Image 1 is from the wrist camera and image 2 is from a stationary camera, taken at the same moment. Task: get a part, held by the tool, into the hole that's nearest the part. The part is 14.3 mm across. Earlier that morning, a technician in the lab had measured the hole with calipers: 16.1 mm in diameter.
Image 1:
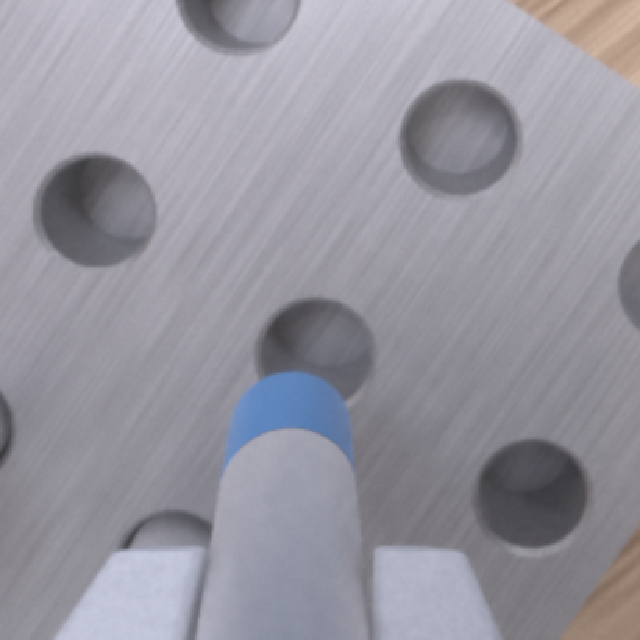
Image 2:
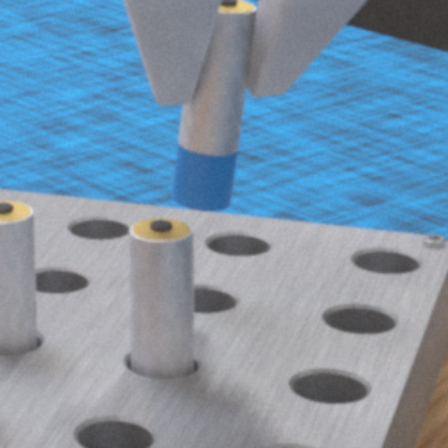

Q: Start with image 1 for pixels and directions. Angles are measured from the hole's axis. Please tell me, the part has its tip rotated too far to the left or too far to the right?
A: Too far to the left.
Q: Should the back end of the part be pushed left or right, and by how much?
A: Left, 7°
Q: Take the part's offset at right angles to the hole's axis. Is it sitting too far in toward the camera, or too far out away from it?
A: Too far in toward the camera
